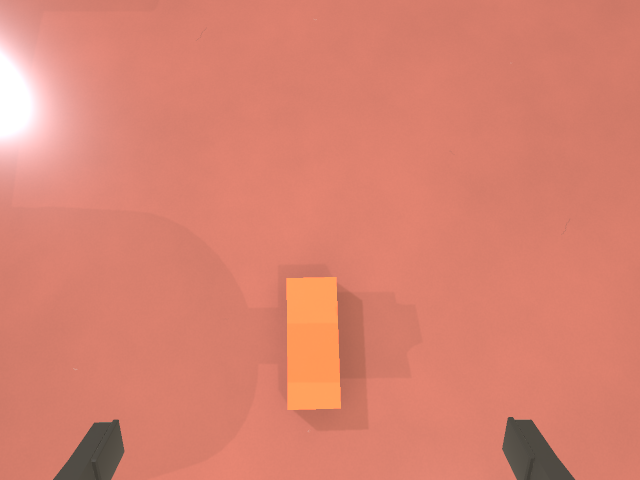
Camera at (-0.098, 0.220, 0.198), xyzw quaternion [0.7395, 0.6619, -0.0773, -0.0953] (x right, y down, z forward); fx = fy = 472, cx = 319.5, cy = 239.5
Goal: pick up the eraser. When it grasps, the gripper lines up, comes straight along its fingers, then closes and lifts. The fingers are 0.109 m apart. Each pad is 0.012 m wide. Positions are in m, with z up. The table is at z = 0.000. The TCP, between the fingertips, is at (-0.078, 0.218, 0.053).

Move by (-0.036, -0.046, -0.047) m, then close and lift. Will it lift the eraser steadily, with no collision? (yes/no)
no

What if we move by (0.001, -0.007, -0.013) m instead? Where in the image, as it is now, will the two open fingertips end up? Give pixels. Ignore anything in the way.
(115, 434) and (465, 432)
